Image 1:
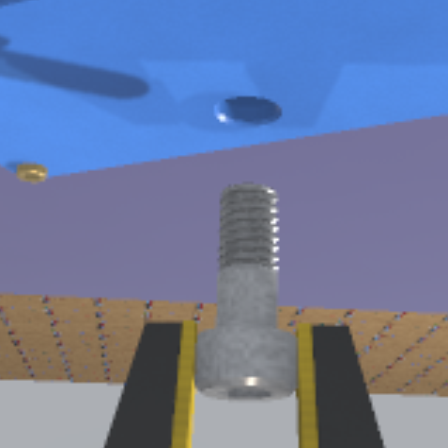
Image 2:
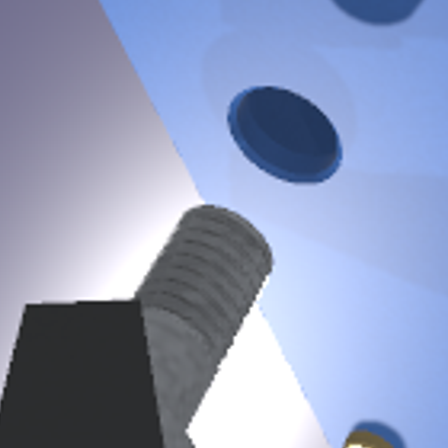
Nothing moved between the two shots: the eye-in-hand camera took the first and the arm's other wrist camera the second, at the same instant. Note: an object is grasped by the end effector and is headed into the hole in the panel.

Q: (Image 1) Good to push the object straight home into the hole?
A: Yes. It's lined up and straight, so guide it straight in.
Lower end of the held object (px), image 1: (248, 193)
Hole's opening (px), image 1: (247, 111)
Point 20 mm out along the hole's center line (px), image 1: (245, 222)
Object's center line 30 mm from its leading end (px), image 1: (245, 387)
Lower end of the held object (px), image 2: (226, 243)
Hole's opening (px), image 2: (284, 135)
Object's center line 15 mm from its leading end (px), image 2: (157, 363)
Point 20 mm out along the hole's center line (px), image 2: (202, 276)
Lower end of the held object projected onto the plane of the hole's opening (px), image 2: (286, 139)
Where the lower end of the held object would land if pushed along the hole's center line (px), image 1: (250, 111)
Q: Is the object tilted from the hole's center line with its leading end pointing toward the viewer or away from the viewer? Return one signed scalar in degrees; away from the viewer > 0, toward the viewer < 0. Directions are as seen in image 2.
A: 0
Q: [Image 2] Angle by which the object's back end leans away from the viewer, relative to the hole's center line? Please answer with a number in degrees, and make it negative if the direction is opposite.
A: 0
